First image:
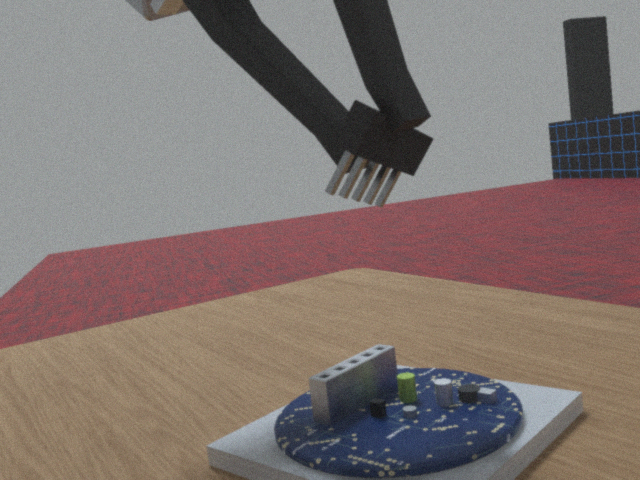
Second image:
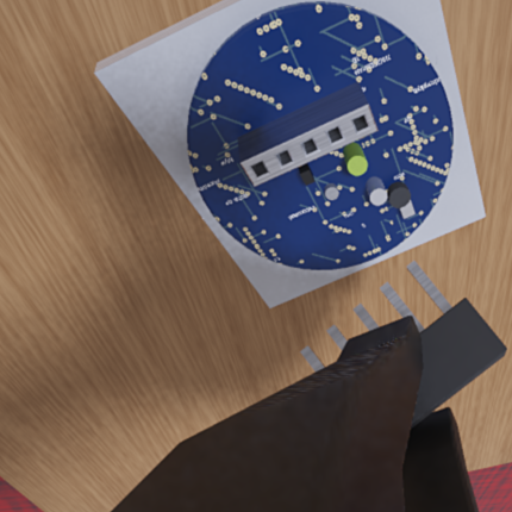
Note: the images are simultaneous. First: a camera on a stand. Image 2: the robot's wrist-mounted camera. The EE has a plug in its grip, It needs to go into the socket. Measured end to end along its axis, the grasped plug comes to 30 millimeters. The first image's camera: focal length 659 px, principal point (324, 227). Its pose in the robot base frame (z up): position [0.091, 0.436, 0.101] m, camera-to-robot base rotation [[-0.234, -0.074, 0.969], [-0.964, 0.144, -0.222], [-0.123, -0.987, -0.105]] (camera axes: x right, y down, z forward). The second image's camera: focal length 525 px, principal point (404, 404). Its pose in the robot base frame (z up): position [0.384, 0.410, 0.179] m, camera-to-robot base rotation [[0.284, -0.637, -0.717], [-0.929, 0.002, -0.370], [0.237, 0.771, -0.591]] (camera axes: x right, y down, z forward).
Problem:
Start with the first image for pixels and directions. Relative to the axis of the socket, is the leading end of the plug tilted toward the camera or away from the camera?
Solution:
away

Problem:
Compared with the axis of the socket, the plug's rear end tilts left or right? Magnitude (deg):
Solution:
right, 34 deg

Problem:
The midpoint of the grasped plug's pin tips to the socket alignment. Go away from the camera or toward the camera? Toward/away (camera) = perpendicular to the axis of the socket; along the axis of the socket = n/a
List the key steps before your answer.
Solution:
The first image: leading end at (355, 200), socket at (353, 360)
The second image: leading end at (357, 307), socket at (309, 147)
Let g be the gap along the axis, d the offset away from the first image's camera, and s the offset to the right in the first image
s ≈ 7.4 mm
In the first image it looks 53.3 mm out along the axis: 0.95 g + 0.3 d = 53.3
In the second image it looks 35.1 mm out along the axis: 0.44 g - 0.7 d + 0.56 s = 35.1
Solving: g = 58.5 mm, d = -7.5 mm
Answer: away

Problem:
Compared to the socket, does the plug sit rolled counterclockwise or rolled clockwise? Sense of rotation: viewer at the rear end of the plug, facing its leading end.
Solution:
counterclockwise
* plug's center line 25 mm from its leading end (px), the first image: (389, 134)
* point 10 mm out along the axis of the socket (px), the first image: (350, 334)
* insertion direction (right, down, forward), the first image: [0.12, 0.99, 0.10]
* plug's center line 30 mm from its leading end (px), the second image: (435, 407)
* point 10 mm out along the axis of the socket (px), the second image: (314, 165)
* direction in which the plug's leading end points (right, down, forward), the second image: [-0.60, -0.79, 0.13]
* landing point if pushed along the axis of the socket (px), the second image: (322, 180)
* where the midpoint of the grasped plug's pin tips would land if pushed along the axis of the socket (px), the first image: (374, 365)
